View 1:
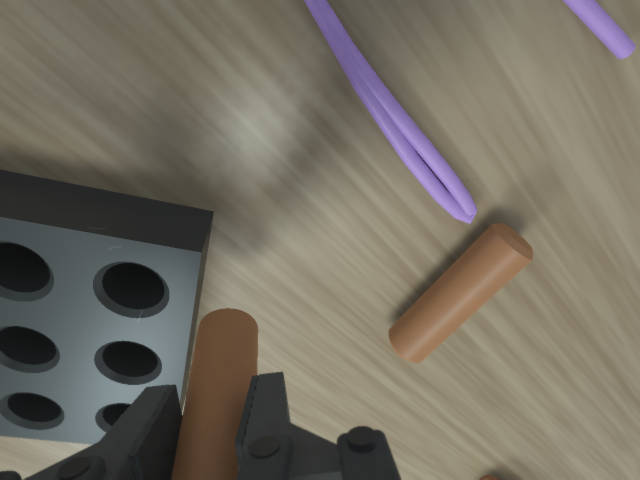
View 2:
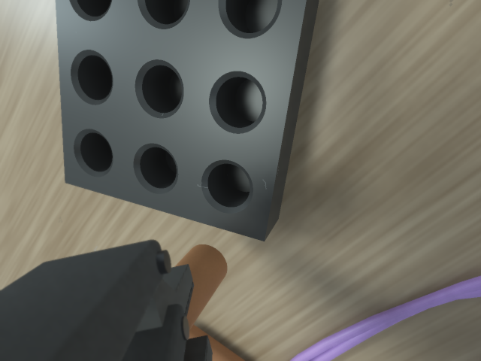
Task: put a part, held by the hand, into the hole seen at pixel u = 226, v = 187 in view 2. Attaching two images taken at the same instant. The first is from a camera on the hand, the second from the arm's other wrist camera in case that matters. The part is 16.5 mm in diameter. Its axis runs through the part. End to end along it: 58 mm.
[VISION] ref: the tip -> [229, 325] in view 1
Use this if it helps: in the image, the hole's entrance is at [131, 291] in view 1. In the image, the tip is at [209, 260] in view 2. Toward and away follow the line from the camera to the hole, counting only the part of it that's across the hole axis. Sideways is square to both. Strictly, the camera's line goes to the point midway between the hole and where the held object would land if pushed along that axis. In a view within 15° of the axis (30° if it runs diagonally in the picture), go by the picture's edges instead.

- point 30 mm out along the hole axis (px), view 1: [91, 376]
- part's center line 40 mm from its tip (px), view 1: [215, 461]
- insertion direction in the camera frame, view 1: [-0.06, -0.55, 0.83]
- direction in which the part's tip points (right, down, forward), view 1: [-0.10, -0.55, 0.83]
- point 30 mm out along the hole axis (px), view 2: [187, 217]
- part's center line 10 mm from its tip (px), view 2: [197, 275]
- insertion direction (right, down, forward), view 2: [0.34, -0.27, 0.90]
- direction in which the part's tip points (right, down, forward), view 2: [0.34, -0.32, 0.89]
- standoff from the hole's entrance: 7 mm
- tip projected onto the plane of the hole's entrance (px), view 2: [216, 252]
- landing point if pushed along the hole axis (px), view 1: [231, 308]
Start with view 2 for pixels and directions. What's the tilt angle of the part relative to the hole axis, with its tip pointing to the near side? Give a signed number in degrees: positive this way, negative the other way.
2
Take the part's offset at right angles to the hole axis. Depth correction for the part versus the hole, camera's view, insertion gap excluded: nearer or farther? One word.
nearer
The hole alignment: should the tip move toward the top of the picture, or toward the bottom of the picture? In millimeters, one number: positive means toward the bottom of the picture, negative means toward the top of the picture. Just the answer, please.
-15
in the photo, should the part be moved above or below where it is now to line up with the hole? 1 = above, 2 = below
1
